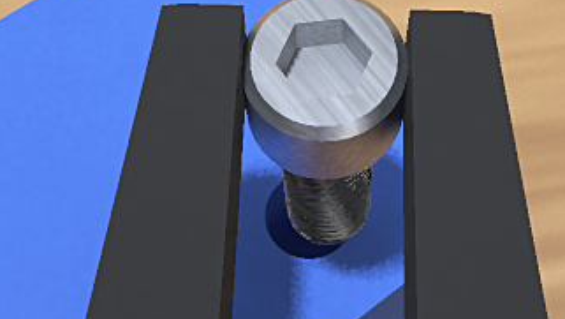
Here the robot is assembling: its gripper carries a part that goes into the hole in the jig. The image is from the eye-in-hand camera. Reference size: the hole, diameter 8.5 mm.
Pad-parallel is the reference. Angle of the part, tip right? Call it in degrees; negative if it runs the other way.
1
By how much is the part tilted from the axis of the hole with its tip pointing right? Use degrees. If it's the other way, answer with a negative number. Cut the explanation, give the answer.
1
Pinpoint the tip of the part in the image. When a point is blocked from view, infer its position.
[328, 205]
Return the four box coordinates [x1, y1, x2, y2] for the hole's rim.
[264, 172, 353, 258]
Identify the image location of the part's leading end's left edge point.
[287, 205]
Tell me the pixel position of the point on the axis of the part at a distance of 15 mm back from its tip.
[326, 140]
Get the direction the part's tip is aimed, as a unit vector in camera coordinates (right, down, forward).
[0.00, 0.56, 0.83]
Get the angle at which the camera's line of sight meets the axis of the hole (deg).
20°
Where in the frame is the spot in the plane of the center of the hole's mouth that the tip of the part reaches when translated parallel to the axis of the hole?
[327, 215]
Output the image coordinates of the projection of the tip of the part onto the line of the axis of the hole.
[309, 205]
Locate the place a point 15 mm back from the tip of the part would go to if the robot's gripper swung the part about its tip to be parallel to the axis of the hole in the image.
[330, 140]
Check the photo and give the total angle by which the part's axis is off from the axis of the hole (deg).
1°
